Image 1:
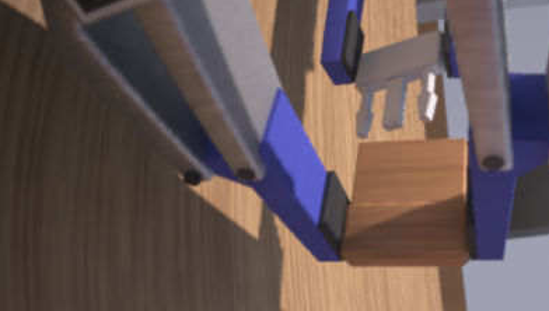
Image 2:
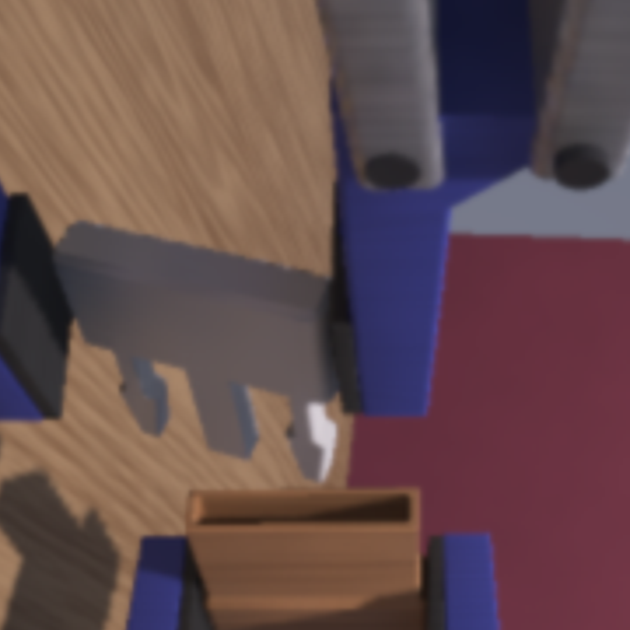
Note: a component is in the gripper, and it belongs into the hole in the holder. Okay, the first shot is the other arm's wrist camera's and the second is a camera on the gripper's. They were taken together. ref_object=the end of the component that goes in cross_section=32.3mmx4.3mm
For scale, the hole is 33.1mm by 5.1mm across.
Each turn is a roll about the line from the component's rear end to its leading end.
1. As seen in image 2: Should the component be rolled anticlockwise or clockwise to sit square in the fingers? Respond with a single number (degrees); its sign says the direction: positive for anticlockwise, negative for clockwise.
18
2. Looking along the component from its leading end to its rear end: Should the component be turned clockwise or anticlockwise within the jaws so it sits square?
clockwise
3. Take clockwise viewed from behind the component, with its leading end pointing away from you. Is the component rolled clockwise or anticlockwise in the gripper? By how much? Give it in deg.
18° clockwise
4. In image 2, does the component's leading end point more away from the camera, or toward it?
away
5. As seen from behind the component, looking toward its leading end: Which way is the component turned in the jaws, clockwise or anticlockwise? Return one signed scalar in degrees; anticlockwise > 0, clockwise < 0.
-18
